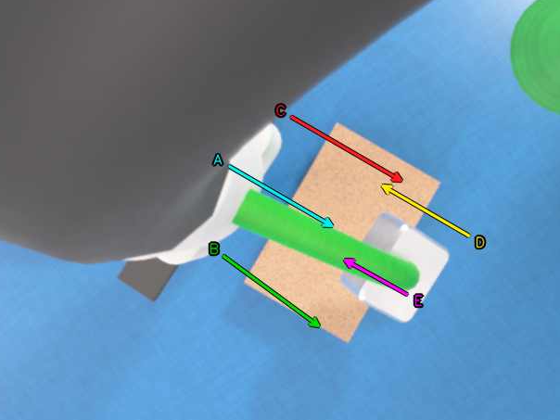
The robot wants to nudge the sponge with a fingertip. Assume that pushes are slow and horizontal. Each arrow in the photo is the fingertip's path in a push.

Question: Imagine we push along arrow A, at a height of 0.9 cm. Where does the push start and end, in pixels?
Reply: From (229, 166) to (331, 225)

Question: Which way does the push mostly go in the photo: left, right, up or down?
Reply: right

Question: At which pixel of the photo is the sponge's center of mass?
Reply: (343, 231)

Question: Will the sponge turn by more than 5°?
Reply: No.
